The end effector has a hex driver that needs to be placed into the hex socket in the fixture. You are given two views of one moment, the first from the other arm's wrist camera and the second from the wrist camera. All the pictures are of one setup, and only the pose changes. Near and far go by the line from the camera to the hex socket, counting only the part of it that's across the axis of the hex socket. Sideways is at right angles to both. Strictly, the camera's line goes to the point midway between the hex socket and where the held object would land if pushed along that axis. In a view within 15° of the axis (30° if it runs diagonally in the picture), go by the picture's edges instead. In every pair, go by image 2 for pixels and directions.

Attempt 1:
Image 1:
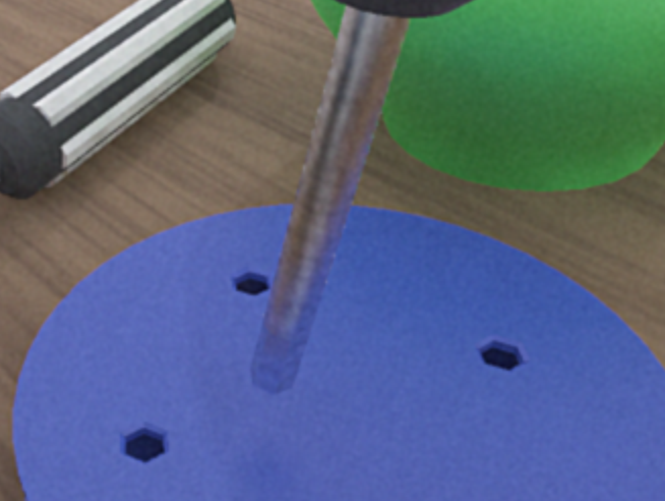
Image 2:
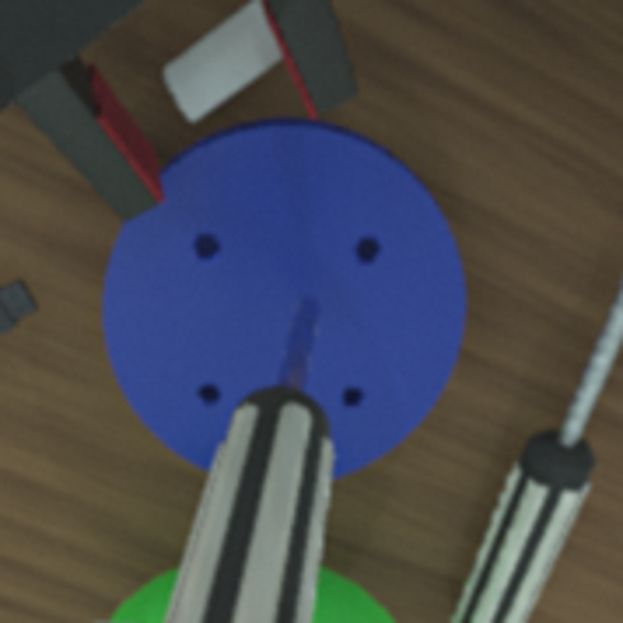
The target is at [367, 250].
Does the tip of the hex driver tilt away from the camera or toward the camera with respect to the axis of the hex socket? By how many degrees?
toward, 2 degrees
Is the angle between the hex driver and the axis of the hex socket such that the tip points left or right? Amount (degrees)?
right, 8 degrees
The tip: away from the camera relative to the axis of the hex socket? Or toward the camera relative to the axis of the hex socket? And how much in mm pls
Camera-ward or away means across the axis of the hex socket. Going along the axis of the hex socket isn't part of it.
away, 5.9 mm
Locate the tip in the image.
[308, 306]
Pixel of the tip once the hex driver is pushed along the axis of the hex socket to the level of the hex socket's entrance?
[307, 292]

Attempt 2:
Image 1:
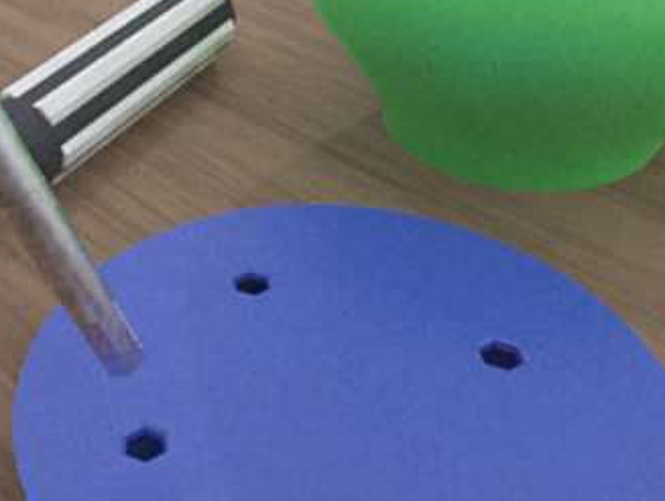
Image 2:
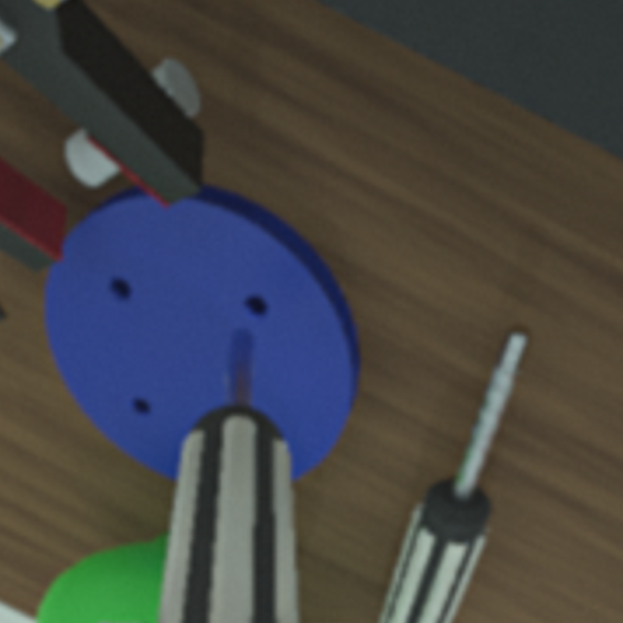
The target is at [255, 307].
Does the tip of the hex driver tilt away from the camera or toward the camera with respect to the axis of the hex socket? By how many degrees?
away, 18 degrees
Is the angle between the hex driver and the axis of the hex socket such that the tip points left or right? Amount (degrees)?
left, 11 degrees
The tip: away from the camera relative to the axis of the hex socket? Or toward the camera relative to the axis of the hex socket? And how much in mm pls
toward, 1.1 mm
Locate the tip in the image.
[241, 338]
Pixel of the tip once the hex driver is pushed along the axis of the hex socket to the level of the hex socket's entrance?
[261, 306]

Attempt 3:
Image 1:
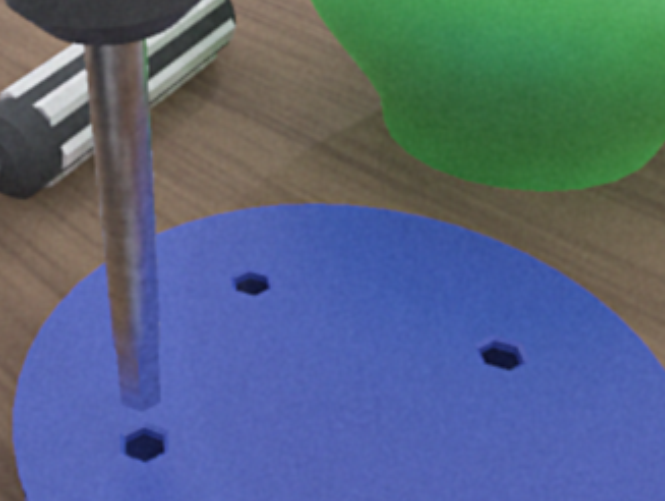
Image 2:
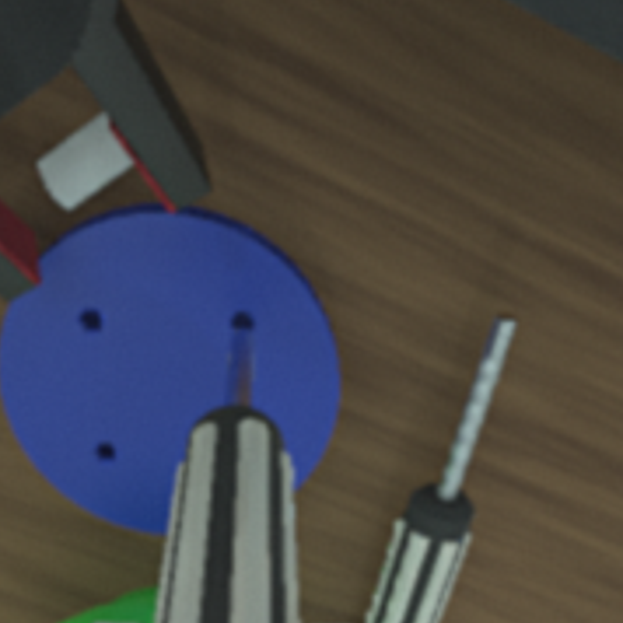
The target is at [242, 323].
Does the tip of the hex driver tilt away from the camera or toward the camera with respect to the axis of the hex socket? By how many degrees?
0 degrees
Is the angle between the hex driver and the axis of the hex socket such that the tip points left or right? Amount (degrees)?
0 degrees
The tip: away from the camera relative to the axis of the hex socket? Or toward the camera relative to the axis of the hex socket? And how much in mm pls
0.0 mm
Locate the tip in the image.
[241, 338]
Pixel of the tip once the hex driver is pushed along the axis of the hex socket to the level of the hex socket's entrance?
[242, 323]

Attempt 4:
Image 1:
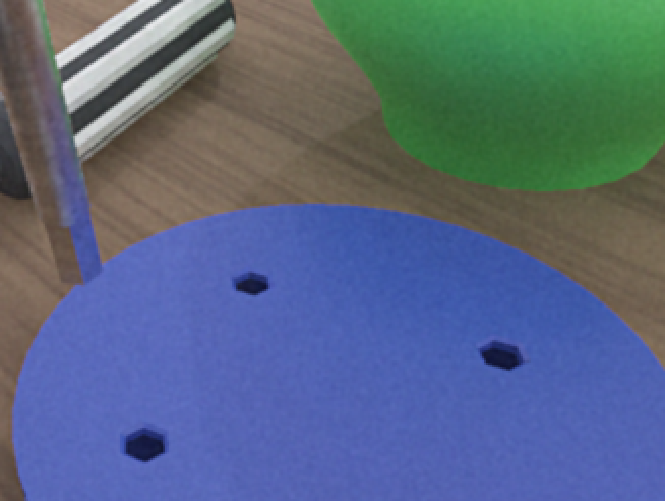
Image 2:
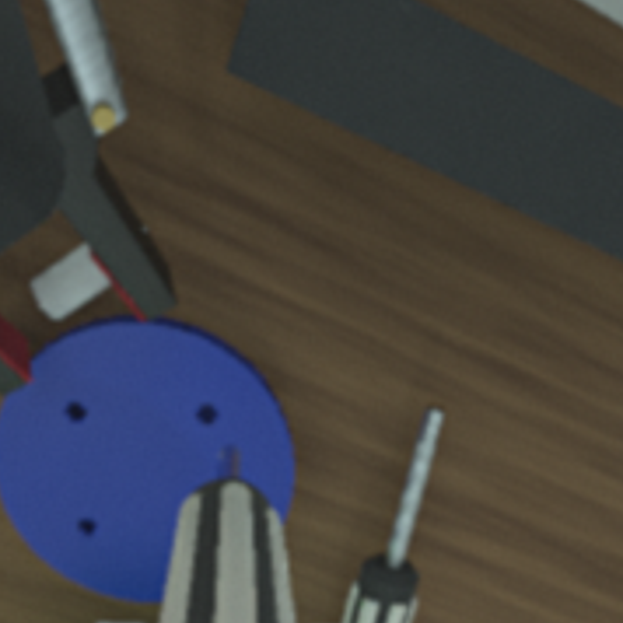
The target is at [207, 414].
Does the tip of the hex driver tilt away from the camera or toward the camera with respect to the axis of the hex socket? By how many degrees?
away, 8 degrees
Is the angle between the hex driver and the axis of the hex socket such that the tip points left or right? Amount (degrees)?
0 degrees
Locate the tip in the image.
[230, 454]
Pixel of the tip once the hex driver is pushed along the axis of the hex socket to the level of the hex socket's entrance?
[232, 415]

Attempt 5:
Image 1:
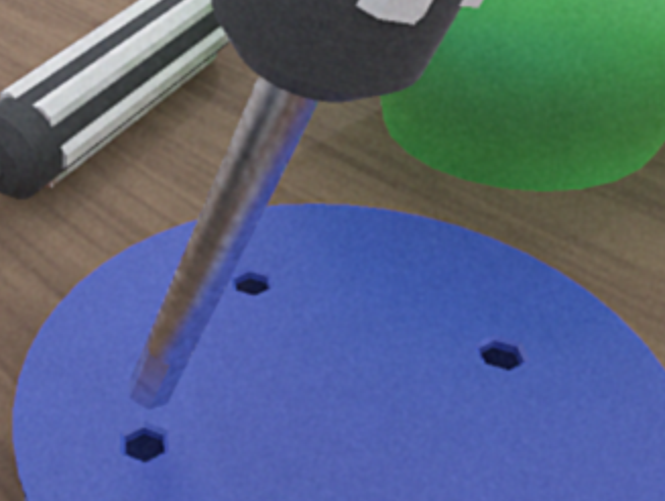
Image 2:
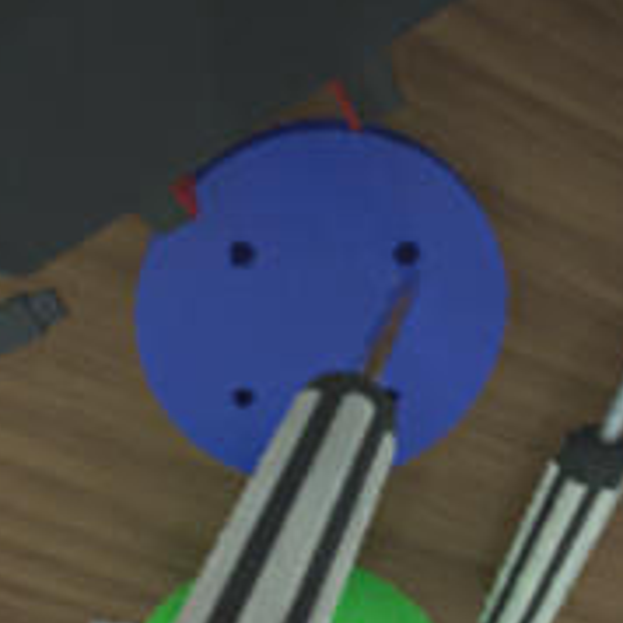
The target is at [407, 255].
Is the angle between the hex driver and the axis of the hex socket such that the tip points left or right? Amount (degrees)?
right, 18 degrees
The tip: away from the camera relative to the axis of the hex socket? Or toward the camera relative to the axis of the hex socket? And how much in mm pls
away, 1.4 mm
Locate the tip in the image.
[410, 277]
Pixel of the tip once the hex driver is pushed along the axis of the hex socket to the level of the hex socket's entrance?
[406, 261]
